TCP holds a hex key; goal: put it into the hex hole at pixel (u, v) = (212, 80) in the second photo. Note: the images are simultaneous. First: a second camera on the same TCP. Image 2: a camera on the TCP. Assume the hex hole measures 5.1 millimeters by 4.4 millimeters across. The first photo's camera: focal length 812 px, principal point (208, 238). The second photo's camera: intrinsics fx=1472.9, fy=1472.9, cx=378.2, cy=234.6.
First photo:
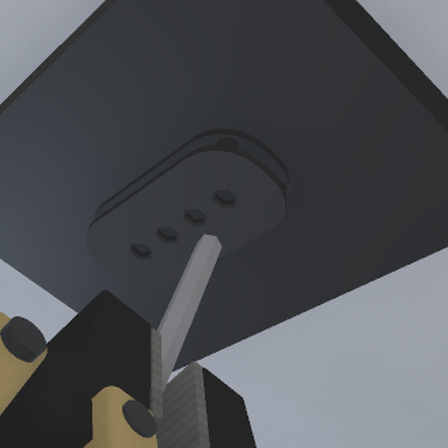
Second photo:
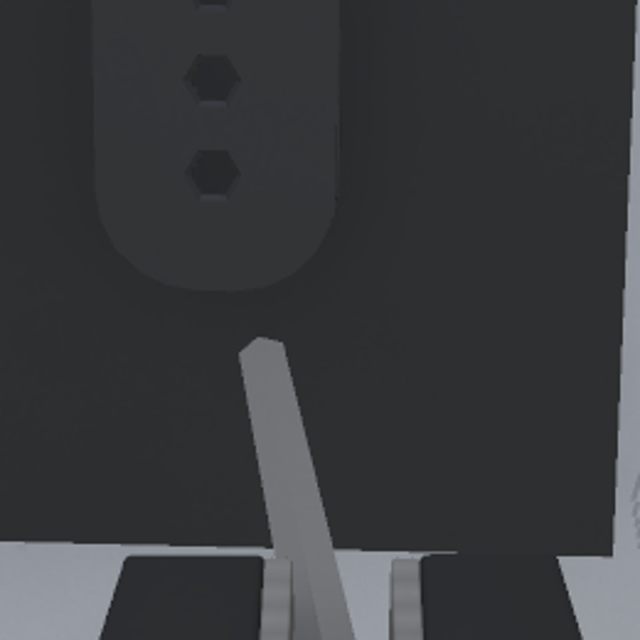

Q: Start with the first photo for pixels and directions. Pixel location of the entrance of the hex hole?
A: (195, 217)
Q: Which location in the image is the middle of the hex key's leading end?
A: (210, 243)
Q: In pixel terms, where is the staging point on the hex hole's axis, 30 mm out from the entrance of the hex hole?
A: (162, 319)
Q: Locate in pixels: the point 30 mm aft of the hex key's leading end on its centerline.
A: (168, 340)
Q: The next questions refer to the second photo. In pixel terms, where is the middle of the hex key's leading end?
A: (263, 358)
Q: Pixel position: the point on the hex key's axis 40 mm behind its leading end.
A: (319, 625)
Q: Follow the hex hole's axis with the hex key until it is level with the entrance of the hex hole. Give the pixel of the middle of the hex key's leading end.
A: (290, 294)
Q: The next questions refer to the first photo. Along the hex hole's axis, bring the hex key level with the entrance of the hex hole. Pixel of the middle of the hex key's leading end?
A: (238, 147)
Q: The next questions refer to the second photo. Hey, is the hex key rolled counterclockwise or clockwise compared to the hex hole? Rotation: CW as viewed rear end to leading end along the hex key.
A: clockwise
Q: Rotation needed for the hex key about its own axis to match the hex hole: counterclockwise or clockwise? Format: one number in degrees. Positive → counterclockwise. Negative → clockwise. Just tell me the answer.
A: 18
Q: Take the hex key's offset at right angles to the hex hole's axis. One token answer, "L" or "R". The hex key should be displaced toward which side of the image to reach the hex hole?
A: L
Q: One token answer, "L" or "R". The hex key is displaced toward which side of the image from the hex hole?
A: R
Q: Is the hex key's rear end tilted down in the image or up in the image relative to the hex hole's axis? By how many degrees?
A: down, 12°
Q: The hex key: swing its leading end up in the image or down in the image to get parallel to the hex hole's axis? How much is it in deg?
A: down, 12°
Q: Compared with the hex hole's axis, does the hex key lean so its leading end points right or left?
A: left
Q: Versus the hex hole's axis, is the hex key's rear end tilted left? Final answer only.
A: no
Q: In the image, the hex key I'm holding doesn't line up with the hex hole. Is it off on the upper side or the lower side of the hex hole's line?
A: lower
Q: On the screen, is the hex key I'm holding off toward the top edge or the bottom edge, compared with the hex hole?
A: bottom
